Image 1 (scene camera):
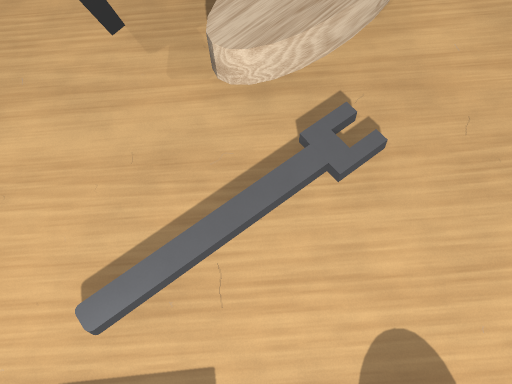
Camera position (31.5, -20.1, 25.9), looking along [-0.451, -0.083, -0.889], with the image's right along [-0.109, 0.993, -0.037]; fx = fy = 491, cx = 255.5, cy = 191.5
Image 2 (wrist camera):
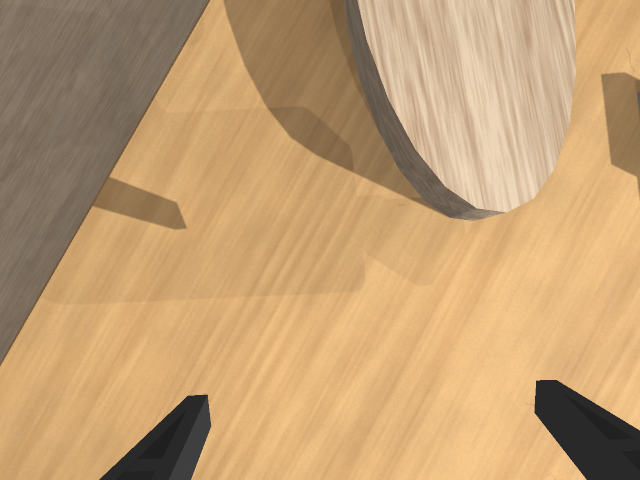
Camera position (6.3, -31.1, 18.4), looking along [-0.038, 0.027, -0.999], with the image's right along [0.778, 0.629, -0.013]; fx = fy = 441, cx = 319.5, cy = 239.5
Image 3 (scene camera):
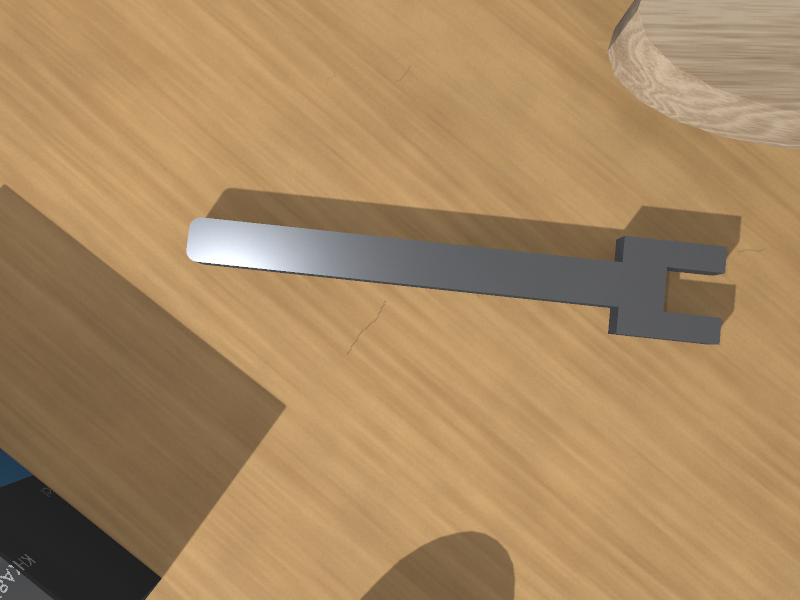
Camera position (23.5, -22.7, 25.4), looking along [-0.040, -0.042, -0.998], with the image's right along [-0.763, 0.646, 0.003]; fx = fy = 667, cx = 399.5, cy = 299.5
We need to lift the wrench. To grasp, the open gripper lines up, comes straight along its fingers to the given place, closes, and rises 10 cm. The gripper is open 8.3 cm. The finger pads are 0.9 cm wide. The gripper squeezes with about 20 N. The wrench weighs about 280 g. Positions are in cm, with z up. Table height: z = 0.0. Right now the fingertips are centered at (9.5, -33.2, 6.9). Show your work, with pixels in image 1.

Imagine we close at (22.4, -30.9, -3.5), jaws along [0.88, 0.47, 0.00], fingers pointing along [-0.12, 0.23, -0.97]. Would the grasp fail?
Open fingertips: (102, 208) and (136, 323)
Their height above the table: -3.5 cm
Way in: a finger hits the wrench at (84, 323).
Answer: Yes
